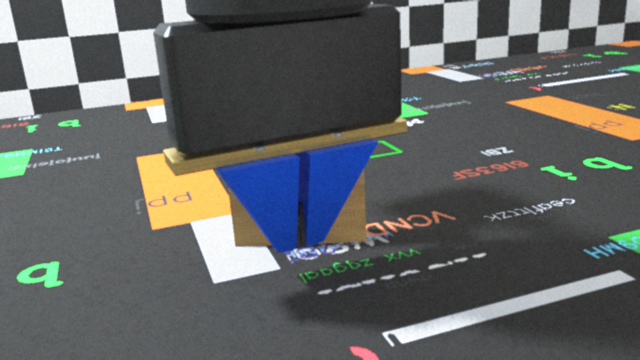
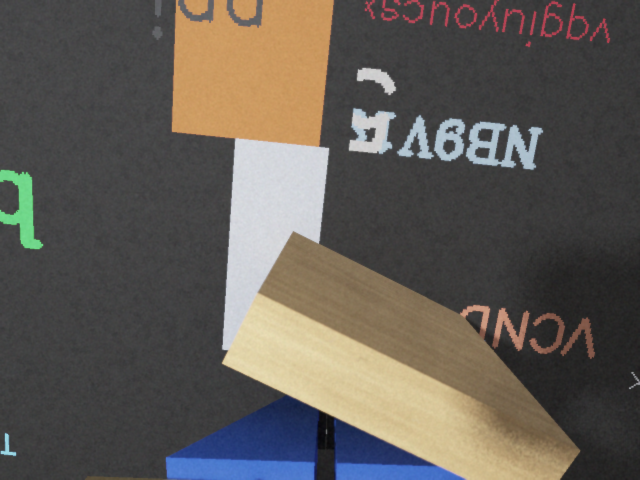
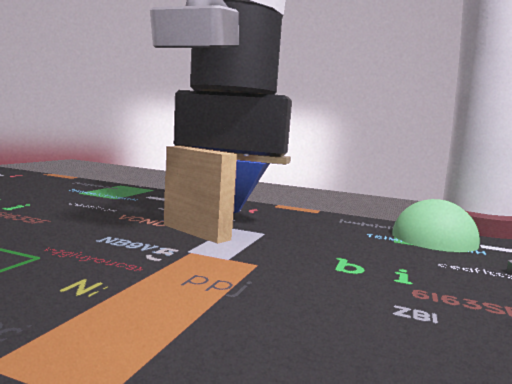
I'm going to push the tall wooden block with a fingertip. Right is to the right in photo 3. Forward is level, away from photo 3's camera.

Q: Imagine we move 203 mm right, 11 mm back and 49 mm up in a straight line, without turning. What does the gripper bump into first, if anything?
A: Nothing
